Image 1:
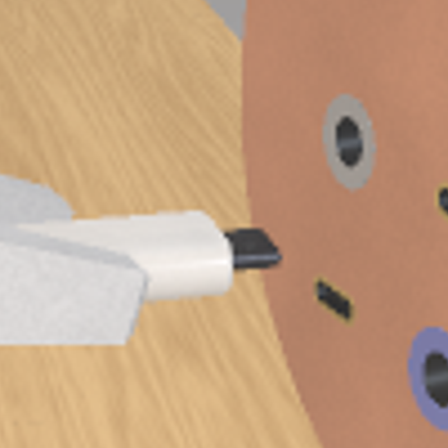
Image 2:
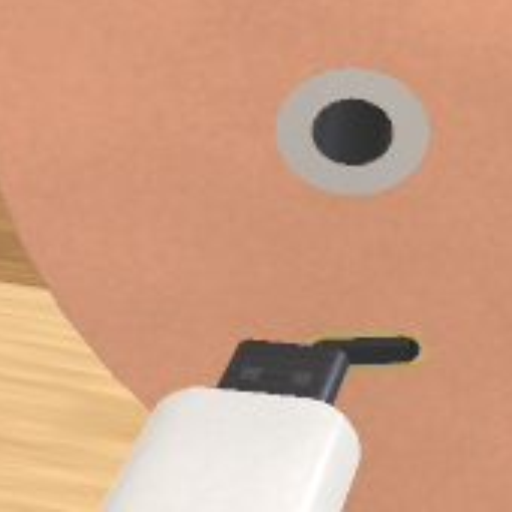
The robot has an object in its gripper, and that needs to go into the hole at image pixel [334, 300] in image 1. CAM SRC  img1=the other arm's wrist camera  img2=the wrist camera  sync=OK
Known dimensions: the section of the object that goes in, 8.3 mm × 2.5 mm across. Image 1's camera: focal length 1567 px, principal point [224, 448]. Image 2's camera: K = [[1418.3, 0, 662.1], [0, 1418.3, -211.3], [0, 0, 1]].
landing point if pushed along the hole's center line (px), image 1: [321, 237]
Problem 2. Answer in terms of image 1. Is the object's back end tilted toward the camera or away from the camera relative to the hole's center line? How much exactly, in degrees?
away, 9°
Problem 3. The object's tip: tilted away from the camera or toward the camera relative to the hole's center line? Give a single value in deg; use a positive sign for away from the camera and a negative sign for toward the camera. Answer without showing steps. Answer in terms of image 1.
-9
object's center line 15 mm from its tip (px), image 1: [151, 257]
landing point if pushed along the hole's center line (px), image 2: [308, 283]
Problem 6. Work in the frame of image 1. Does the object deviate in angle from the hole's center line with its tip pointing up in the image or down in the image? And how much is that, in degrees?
down, 5°
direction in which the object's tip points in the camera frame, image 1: [0.95, -0.12, 0.29]
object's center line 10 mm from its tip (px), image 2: [242, 466]
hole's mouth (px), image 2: [364, 350]
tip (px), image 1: [270, 247]
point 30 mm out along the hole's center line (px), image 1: [114, 343]
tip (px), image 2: [293, 354]
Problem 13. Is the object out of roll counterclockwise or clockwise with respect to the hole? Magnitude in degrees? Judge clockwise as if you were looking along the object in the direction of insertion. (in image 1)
0°
